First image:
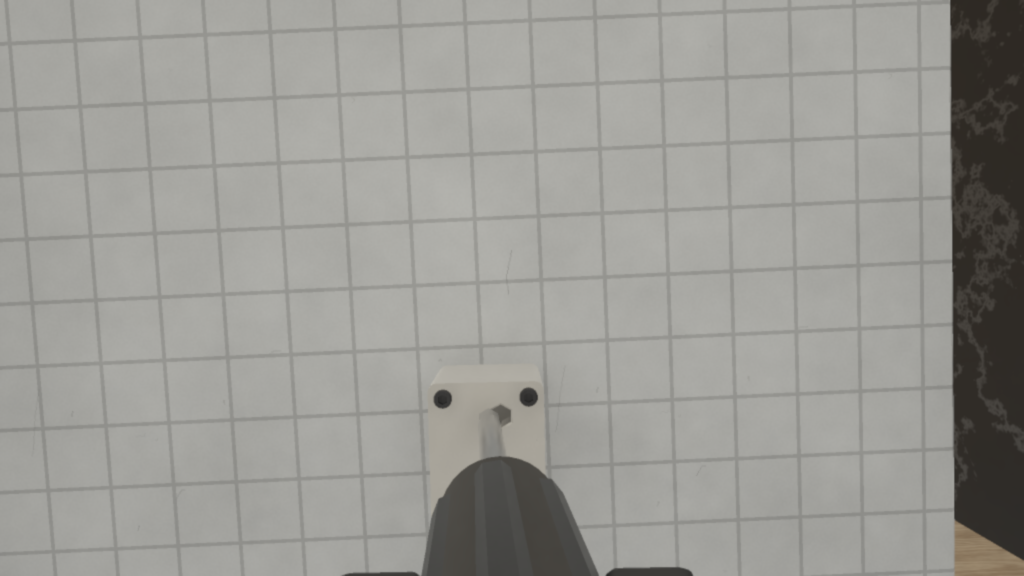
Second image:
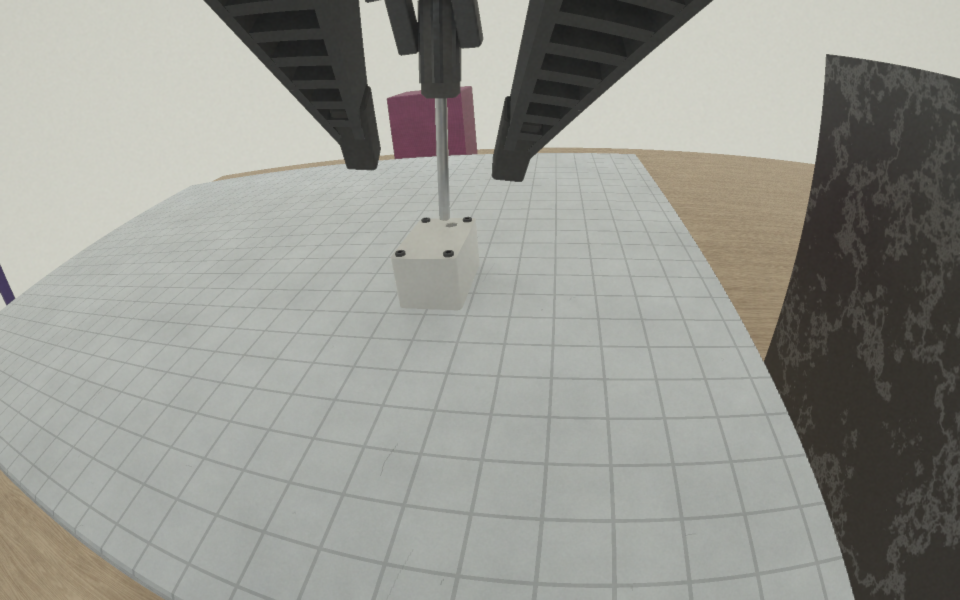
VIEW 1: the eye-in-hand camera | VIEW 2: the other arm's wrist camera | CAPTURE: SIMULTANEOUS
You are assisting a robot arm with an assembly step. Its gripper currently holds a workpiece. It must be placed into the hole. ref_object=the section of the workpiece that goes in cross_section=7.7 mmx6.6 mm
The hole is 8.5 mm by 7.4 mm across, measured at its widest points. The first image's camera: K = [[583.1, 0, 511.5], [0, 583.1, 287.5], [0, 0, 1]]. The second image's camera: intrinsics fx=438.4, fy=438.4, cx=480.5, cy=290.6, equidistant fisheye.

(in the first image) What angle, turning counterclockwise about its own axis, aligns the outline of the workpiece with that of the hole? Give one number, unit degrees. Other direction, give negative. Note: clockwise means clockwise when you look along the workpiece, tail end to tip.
0
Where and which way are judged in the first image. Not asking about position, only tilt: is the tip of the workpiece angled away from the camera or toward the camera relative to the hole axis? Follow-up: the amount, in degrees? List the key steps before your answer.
If it were straight, the workpiece would be seen about 16° from end-on
It's seen about 13° from end-on
Its tail end leans 16 - 13 = 3° toward the camera, so its tip points away from the camera
=> Away, 3 degrees
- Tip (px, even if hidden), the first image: (488,418)
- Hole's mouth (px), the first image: (500,416)
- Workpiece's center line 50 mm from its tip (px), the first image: (493,462)
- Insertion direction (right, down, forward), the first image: [0.00, -0.05, 1.00]
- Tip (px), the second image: (444,219)
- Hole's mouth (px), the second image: (451,224)
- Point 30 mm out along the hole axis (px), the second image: (446,183)
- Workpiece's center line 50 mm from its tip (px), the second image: (442,147)
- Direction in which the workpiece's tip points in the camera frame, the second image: [0.00, 0.87, 0.49]
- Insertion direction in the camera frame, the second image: [0.07, 0.86, 0.51]
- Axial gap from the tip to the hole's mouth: 4.0 mm
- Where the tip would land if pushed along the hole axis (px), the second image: (445,224)
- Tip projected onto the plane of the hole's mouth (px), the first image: (488,415)
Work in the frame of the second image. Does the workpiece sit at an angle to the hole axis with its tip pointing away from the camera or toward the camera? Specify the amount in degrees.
Toward, 1 degree
